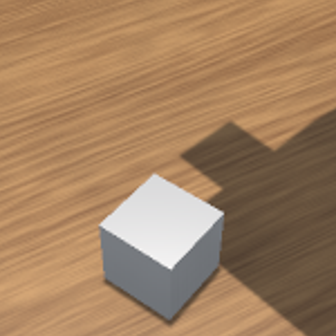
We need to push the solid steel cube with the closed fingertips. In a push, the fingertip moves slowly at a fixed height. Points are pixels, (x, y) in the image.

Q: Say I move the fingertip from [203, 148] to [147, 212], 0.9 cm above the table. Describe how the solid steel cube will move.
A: It slides, and turns counterclockwise by about 15° (seen from above).
